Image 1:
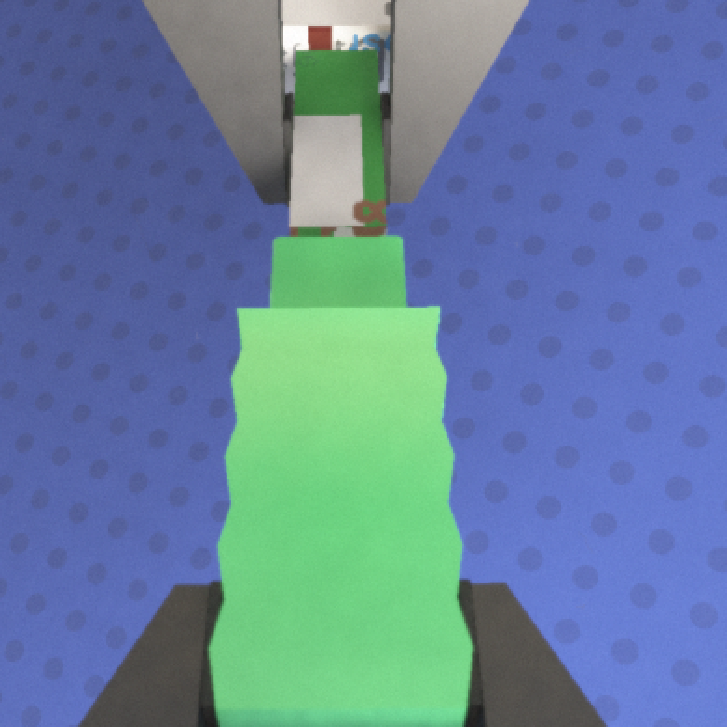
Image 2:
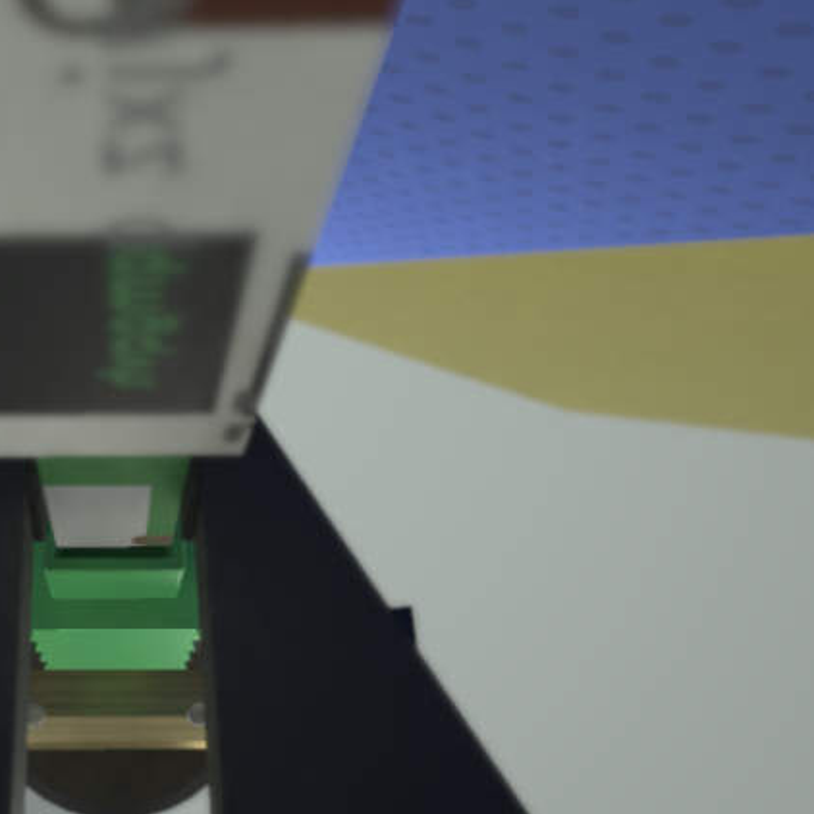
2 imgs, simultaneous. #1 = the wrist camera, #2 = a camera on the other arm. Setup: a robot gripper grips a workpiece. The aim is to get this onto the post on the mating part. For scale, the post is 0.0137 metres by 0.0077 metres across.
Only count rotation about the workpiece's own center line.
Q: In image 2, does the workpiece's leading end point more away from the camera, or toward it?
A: toward
